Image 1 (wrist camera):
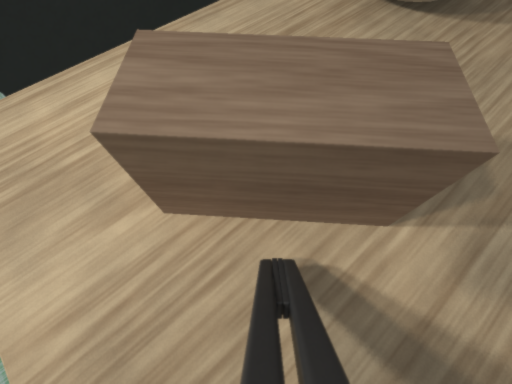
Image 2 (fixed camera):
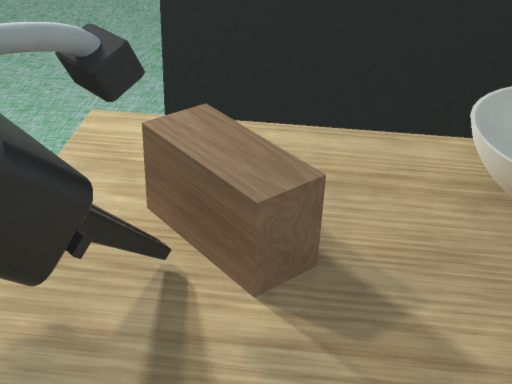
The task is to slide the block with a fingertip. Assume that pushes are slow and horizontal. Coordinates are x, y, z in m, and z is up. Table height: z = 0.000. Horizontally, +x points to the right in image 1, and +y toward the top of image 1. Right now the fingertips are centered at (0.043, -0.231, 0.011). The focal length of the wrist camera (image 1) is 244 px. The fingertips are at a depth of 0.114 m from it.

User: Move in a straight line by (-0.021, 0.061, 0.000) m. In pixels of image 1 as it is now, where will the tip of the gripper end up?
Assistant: (236, 156)

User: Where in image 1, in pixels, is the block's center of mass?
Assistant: (281, 142)

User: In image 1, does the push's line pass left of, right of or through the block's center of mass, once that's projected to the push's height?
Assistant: Left of it

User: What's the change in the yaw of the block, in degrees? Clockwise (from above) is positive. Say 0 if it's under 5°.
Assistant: 29
